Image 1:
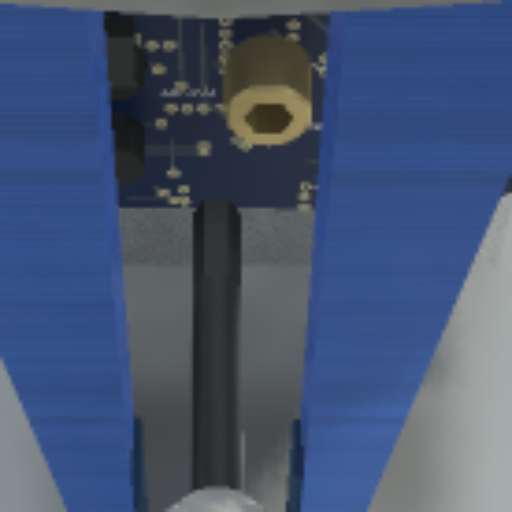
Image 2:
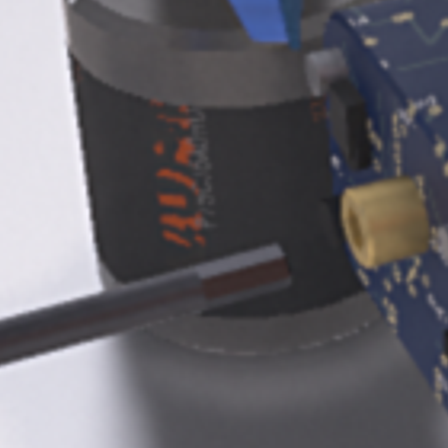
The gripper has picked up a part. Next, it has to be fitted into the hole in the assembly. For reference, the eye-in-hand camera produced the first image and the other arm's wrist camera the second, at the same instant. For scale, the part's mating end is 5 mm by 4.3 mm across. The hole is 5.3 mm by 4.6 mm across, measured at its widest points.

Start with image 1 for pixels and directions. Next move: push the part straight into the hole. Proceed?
Not yet. Move the part 5.5 mm right and 6.1 mm toward the camera. Then push it straight in.
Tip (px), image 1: [216, 210]
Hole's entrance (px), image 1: [268, 118]
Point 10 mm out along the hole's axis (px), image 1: [270, 196]
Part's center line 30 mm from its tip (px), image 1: [216, 458]
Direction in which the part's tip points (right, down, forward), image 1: [-0.01, -0.91, 0.41]
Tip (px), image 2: [285, 264]
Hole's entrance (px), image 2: [355, 229]
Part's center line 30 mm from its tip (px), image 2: [20, 337]
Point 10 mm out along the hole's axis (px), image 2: [268, 252]
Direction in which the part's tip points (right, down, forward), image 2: [0.90, -0.24, 0.36]
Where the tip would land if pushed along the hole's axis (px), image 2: [341, 249]
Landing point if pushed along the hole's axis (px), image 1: [216, 159]
